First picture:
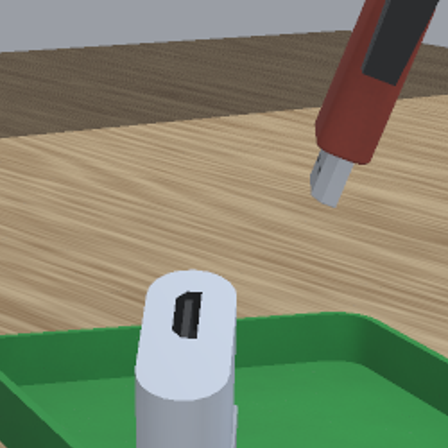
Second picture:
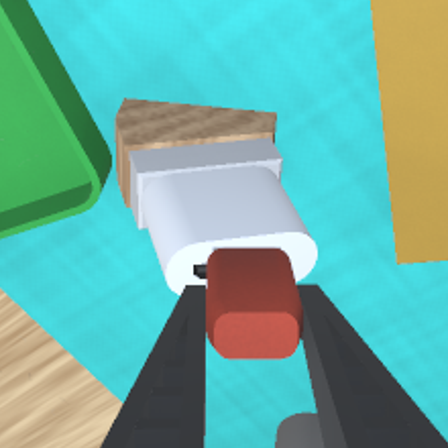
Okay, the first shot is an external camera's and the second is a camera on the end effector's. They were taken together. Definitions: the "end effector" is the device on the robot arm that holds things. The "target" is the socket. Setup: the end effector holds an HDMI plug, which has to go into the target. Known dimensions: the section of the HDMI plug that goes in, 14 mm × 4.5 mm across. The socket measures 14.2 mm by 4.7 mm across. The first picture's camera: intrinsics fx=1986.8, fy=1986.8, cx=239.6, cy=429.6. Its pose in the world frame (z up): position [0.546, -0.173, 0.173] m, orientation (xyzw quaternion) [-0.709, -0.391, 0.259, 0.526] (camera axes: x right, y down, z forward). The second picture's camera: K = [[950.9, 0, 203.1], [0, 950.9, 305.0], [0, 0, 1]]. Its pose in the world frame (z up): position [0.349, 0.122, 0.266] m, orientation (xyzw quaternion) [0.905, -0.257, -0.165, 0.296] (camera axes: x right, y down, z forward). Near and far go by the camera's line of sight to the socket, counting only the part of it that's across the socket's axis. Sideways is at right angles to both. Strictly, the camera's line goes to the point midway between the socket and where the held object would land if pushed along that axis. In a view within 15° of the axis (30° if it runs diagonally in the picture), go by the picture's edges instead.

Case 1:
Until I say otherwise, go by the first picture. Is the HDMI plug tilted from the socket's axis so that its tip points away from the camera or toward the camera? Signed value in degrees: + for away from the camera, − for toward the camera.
-14
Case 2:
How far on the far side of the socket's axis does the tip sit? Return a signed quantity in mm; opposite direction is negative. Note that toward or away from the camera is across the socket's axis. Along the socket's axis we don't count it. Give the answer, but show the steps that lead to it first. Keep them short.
The first picture: tip at [321, 190], socket at [186, 314]
The second picture: tip at [246, 257], socket at [221, 269]
Let g be the gap along the axis, d the offset away from the first picture's camera, and s the offset to the right in the first picture
s ≈ 23.4 mm
In the first picture it looks 22.0 mm out along the axis: 0.8 g + 0.6 d - 0.02 s = 22.0
In the second picture it looks 5.9 mm across the axis (right is positive): -0.95 d + 0.32 s = 5.9
Solving: g = 26.8 mm, d = 1.7 mm
Answer: 1.7
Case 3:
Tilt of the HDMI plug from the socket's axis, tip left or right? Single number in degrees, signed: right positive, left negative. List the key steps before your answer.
Tip at [321, 190]
20 mm back along its center line: [365, 87]
If it were straight, that would be at [327, 91]
The difference has a component of 38.4 px right
At about 5.87 px/mm, that's 38.4 / 5.87 = 6.5 mm
Its rear end leans asin(6.5 / 20) = 19° that way, so its tip points left
Answer: -19
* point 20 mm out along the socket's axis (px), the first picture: [187, 224]
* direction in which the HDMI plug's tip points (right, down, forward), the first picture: [-0.36, 0.84, 0.42]
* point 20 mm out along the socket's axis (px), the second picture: [242, 320]
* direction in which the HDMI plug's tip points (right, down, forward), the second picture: [0.01, -0.35, 0.94]
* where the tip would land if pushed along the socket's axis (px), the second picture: [215, 189]
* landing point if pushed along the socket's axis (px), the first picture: [314, 313]
